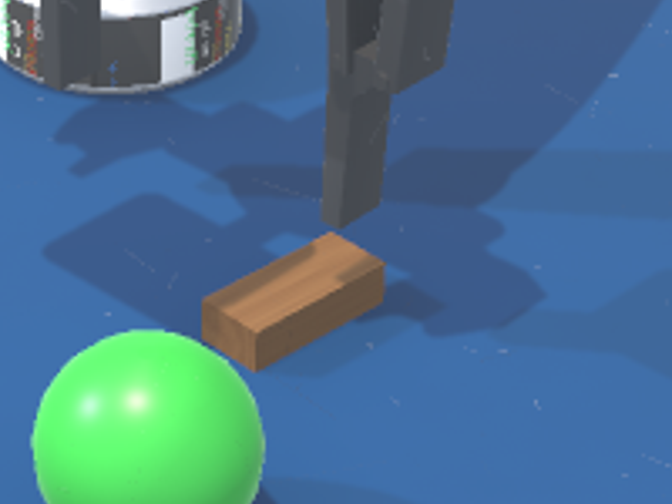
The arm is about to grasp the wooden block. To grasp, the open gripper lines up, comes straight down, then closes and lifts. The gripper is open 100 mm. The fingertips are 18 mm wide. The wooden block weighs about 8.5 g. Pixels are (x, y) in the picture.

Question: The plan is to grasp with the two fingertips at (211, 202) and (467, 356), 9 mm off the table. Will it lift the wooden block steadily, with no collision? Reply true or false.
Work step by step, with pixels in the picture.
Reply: Way in: clear.
The fingers overlap it by 4 mm from their tips.
Width at the pads: 20 mm
Once gripped, the pads press on it head-on.
Weight: about 8.5 g
Center of mass: (294, 300), 14 mm horizontally from the middle of where it's gripped
The pads can hold that.
Answer: true
